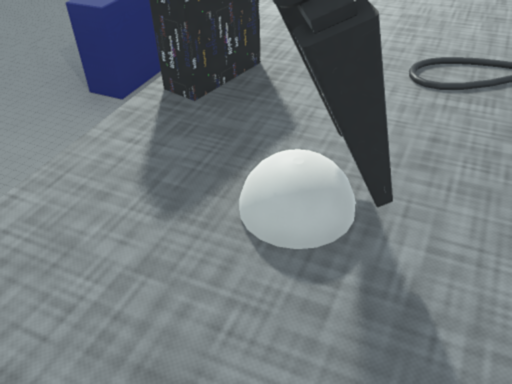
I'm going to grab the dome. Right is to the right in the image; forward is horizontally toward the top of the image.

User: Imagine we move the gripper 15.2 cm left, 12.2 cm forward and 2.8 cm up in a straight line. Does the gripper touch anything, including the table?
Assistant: Yes
